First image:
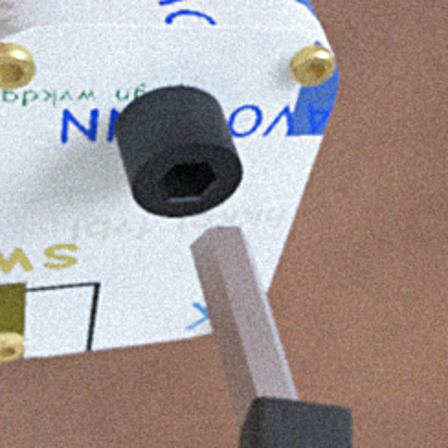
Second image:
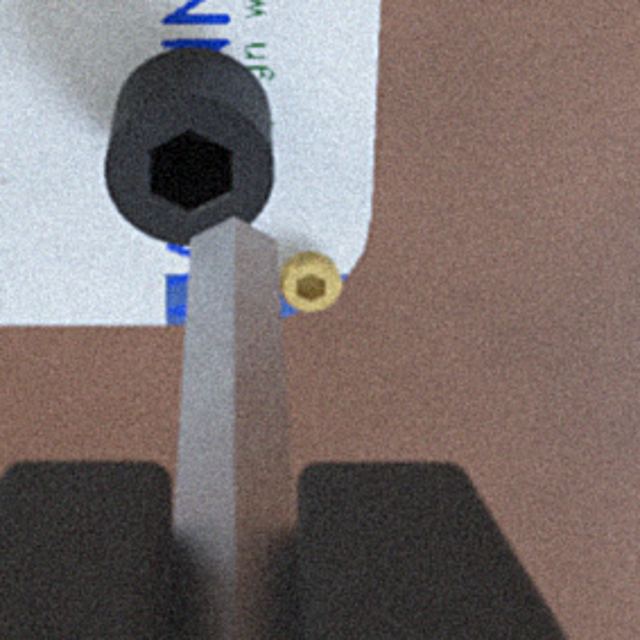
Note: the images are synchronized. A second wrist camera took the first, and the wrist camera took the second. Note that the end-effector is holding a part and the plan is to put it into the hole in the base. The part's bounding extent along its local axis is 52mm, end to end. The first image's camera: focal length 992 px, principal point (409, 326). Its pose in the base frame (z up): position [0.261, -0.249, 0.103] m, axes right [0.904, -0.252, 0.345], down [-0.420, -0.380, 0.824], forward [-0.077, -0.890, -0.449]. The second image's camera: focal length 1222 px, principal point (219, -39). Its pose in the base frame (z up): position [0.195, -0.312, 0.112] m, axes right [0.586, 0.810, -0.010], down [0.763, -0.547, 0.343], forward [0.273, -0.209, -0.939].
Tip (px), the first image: (218, 240)
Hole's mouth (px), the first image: (188, 182)
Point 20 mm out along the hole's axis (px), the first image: (230, 313)
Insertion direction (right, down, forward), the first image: [-0.34, -0.82, 0.45]
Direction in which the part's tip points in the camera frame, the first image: [-0.32, -0.83, 0.46]
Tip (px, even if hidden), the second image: (233, 257)
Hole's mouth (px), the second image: (189, 173)
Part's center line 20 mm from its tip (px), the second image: (234, 447)
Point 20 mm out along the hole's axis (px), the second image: (179, 324)
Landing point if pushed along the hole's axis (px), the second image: (233, 173)
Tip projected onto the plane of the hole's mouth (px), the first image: (192, 162)

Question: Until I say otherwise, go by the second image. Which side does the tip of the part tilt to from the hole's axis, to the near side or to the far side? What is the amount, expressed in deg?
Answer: 2 deg to the far side

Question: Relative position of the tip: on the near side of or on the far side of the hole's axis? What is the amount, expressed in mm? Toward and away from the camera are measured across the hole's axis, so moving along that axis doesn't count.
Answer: 0.1 mm to the near side

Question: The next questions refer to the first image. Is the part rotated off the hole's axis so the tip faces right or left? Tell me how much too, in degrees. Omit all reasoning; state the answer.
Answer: 2 deg right

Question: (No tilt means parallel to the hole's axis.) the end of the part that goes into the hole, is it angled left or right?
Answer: right
